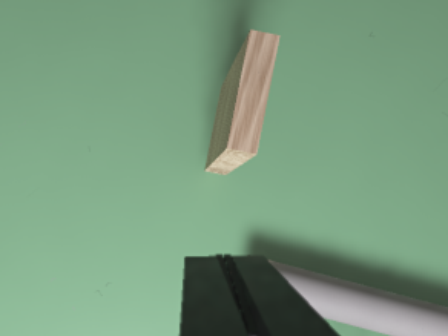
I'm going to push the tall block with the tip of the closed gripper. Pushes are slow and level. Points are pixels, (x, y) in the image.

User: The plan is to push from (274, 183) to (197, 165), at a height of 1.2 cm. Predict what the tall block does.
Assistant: It slides, and turns clockwise by about 40° (seen from above).
